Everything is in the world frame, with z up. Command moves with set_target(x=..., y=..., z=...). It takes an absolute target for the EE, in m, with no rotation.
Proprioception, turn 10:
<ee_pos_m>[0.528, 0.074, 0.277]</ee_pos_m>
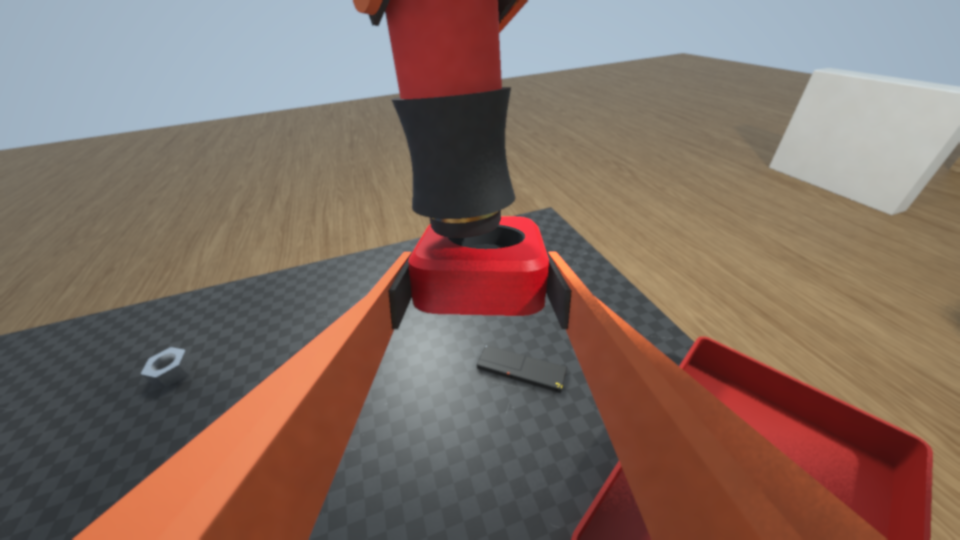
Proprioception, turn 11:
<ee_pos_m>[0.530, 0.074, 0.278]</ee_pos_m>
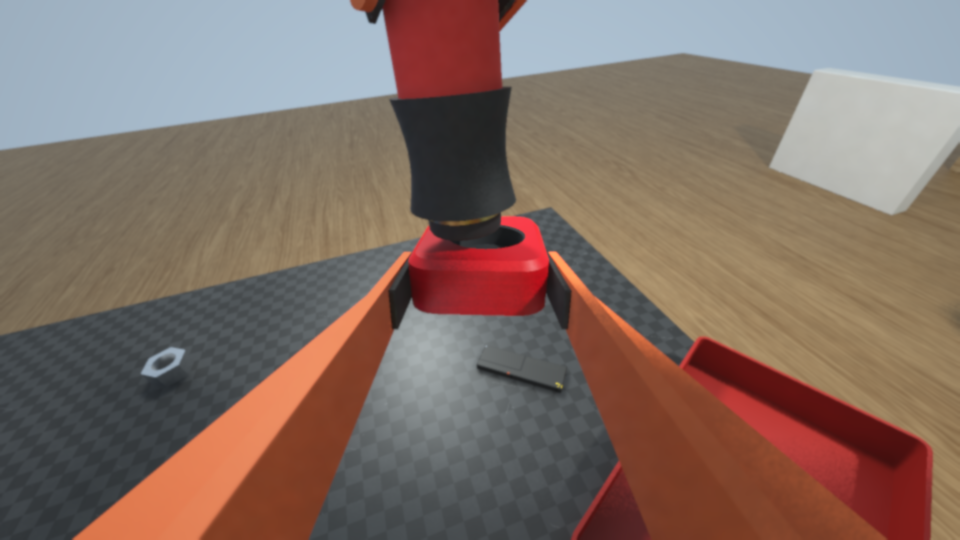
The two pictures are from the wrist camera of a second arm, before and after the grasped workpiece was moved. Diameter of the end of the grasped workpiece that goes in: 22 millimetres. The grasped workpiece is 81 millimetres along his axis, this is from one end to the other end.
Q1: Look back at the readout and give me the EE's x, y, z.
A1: [0.530, 0.074, 0.278]
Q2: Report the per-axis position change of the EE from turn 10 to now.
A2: [0.002, 0.000, 0.001]
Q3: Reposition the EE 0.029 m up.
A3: set_target(x=0.530, y=0.074, z=0.307)
